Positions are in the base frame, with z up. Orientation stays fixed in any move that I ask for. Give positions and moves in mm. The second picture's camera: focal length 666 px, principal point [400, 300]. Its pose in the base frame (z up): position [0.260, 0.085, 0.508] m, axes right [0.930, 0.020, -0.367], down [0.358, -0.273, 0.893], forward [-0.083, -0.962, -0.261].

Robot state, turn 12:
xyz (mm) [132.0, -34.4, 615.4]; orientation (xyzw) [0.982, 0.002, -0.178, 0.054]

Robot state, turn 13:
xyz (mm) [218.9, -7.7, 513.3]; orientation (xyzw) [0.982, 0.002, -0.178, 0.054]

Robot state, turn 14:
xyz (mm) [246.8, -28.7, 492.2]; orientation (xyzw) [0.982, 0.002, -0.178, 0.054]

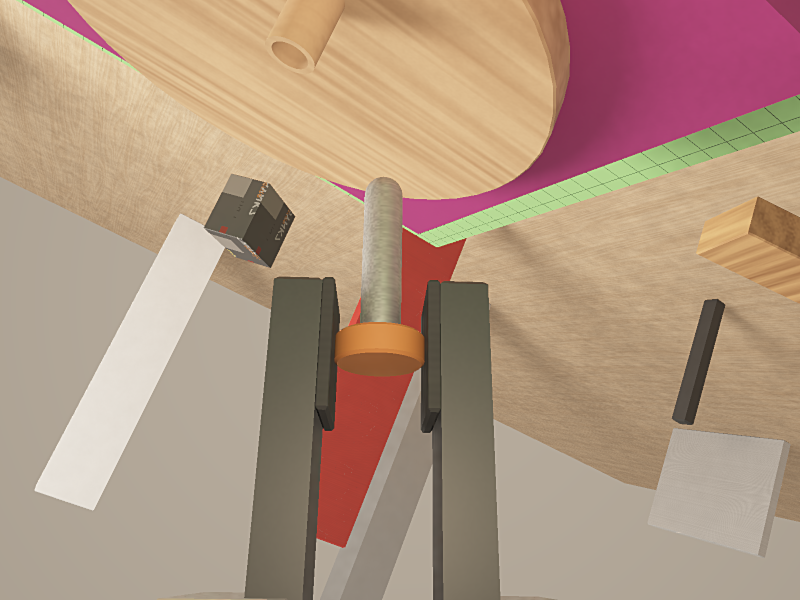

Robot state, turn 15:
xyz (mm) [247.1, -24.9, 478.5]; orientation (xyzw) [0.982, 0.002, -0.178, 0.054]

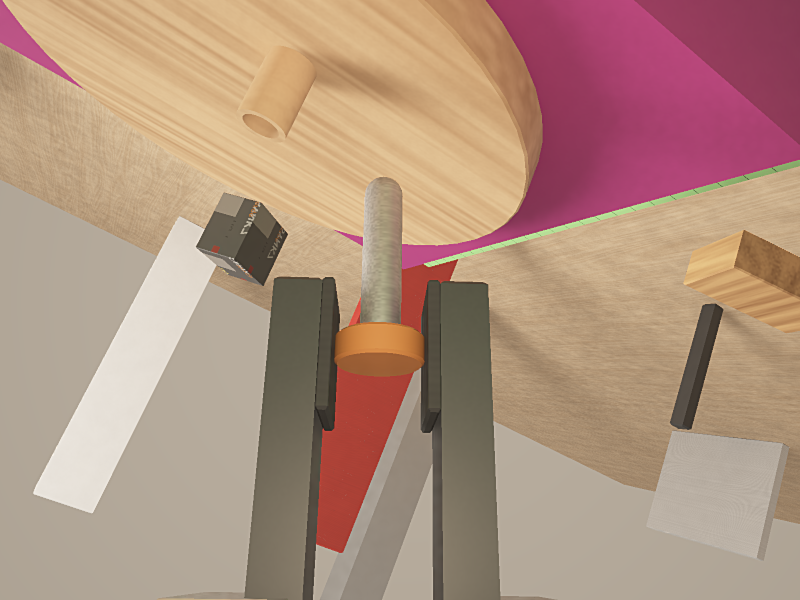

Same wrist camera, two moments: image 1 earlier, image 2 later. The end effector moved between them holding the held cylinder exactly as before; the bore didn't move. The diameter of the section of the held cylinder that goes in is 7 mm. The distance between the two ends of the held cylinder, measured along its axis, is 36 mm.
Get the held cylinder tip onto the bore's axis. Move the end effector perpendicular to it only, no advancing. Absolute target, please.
[222.3, -22.6, 478.5]
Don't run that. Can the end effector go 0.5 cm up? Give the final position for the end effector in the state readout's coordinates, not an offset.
[247.1, -24.9, 483.5]
